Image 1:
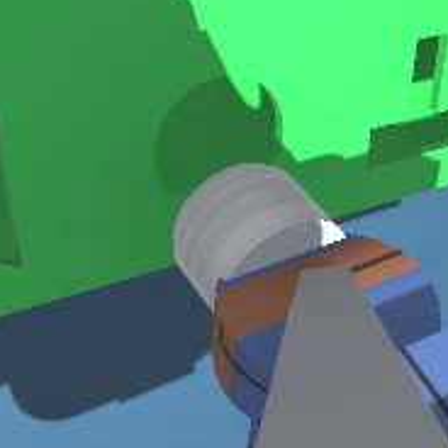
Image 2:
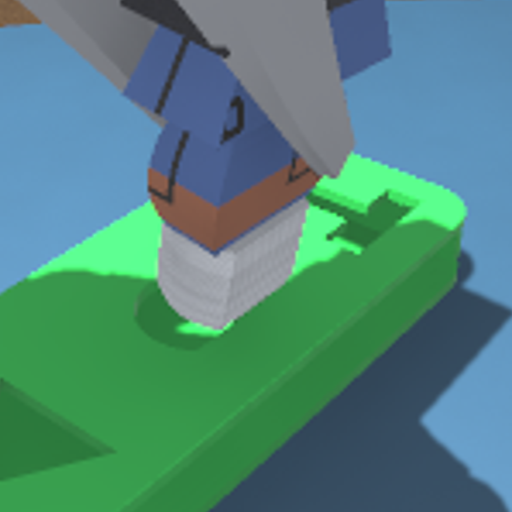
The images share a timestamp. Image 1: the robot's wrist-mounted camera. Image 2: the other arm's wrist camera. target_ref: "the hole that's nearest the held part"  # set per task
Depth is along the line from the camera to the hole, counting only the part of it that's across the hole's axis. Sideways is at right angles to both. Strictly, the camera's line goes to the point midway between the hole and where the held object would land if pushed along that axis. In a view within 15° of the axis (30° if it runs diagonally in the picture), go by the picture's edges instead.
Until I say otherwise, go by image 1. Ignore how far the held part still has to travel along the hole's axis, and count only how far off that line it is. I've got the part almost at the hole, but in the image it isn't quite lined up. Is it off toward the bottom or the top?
bottom
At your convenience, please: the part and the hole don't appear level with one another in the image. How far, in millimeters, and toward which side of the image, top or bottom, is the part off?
Toward the bottom, 8.9 mm
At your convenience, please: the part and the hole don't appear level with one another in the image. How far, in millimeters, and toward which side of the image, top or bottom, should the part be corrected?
Toward the top, 8.9 mm
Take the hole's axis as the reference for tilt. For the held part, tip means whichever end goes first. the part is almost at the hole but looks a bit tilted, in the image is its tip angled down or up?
its tip is angled up.
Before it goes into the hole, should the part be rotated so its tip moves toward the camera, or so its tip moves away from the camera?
It should be rotated so its tip moves away from the camera.
